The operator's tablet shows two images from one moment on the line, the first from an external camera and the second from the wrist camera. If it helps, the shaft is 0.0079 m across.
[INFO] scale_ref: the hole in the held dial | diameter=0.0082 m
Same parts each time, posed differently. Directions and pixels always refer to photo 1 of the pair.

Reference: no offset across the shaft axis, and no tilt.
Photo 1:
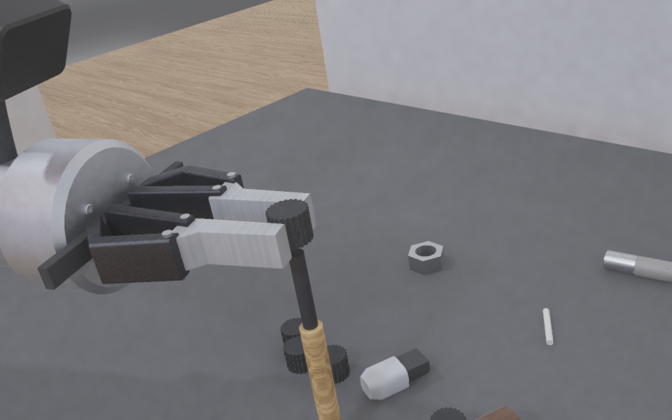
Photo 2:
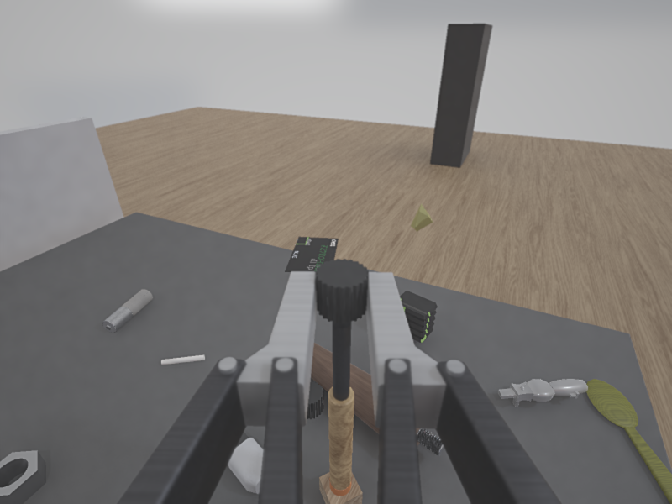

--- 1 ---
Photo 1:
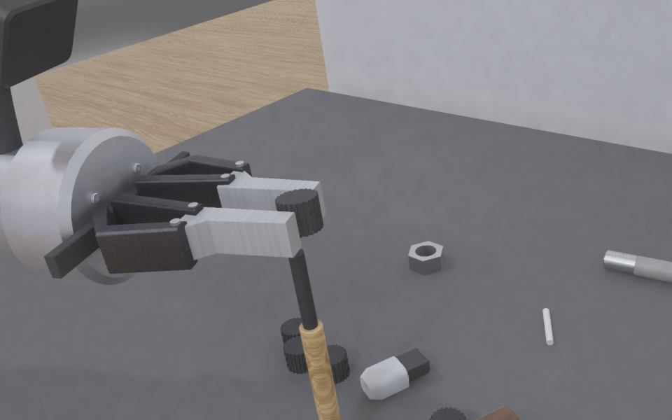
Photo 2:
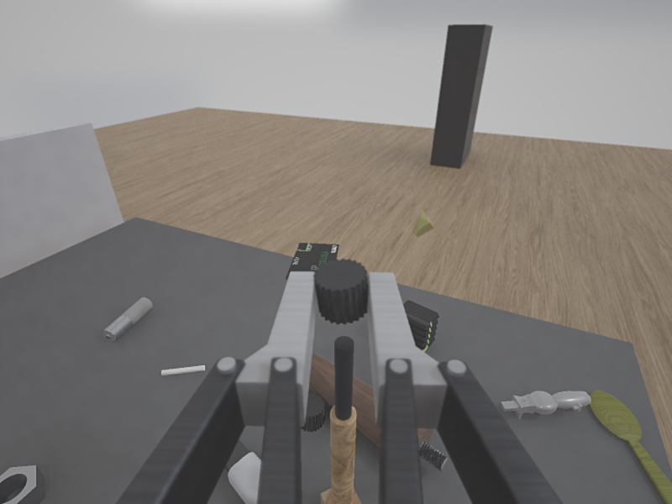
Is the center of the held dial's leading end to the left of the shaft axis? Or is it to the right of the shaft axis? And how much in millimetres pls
right, 5.3 mm

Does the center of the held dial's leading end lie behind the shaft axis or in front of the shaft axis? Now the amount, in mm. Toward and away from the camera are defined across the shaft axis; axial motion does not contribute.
in front, 2.8 mm

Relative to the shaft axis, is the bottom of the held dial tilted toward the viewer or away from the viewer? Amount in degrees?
toward, 6°

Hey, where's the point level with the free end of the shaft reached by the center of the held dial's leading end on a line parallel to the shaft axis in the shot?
x=307, y=253
